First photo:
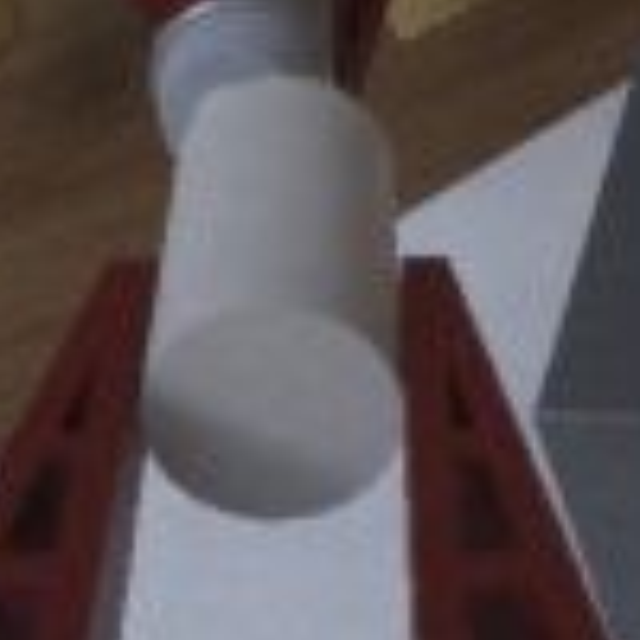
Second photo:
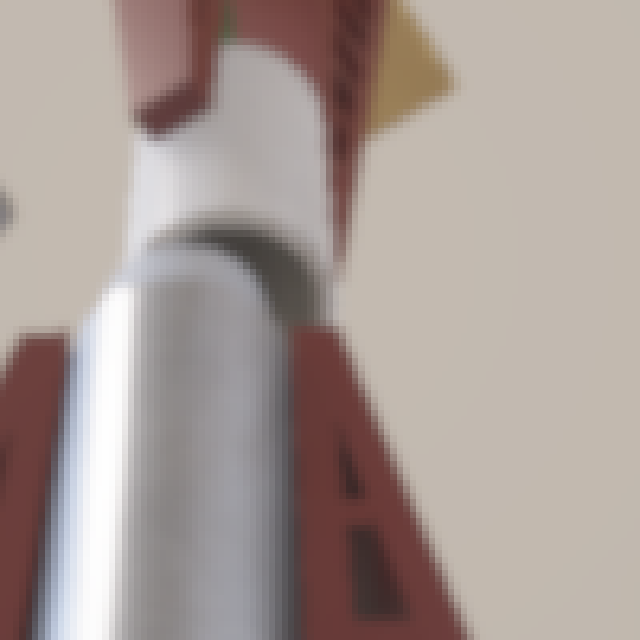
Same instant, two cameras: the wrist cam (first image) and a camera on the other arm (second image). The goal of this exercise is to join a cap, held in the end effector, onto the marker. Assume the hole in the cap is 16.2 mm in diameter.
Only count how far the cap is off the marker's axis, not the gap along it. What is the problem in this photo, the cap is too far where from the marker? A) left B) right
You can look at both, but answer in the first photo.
B

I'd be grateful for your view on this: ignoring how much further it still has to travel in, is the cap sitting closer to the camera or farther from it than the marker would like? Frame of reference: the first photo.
farther

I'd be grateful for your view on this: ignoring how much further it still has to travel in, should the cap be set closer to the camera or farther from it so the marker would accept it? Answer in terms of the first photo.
closer
